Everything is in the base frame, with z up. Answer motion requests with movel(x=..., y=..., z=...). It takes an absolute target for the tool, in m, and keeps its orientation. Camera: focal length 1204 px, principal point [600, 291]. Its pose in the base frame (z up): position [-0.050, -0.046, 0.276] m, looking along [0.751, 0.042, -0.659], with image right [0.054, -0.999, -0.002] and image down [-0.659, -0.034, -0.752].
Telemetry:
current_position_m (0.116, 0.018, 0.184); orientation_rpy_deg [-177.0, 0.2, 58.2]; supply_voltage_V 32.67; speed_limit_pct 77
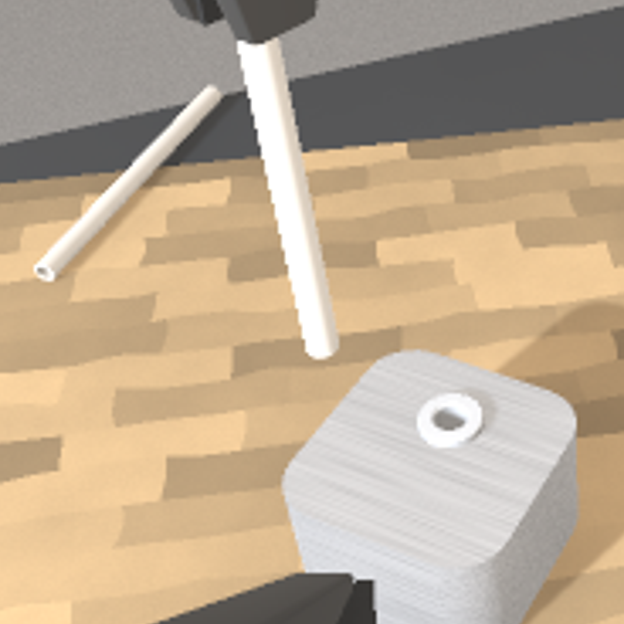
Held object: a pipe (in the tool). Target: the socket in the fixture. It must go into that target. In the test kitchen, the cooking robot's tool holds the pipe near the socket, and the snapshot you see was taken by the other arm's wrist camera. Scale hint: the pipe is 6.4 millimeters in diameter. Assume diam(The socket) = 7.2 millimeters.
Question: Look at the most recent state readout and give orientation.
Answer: [-177.0, 0.2, 58.2]

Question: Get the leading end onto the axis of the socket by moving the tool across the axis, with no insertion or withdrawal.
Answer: movel(x=0.130, y=-0.002, z=0.184)

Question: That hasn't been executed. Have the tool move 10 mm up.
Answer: movel(x=0.116, y=0.018, z=0.194)
